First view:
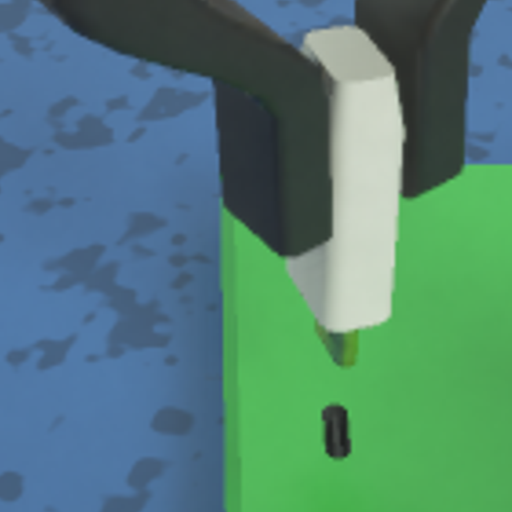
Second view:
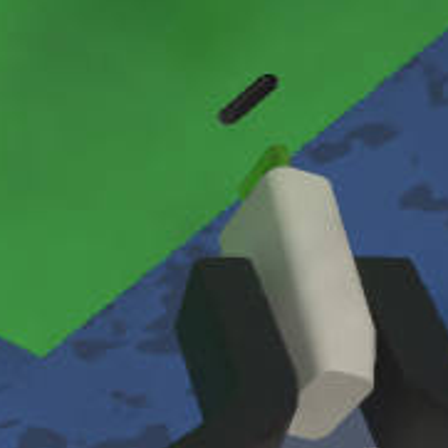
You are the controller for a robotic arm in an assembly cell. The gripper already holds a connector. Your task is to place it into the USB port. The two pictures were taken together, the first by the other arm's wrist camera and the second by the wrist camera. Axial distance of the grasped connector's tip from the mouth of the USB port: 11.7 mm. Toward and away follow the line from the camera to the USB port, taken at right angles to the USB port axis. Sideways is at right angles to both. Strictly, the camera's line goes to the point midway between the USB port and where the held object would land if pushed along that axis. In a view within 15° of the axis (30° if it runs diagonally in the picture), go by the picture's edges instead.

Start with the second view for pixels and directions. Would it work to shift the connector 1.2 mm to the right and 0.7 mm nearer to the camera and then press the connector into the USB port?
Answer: Not yet. Tilt the connector's back end 4° to the right, pivoting on its tip. Turn it 18° clockwise, as seen from its back end. Then make that move, and slide it straight in.
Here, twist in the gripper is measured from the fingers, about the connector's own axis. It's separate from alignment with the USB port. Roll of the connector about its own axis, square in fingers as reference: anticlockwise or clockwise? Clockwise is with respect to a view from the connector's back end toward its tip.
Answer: Clockwise
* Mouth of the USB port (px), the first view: (336, 431)
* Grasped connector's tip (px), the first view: (335, 345)
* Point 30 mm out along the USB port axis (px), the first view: (337, 218)
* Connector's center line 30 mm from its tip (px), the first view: (346, 101)
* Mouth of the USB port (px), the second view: (247, 99)
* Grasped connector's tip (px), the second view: (262, 169)
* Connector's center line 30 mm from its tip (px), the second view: (312, 366)
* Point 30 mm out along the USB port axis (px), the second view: (313, 272)
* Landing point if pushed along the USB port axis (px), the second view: (239, 107)
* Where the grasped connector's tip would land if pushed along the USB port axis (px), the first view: (335, 422)
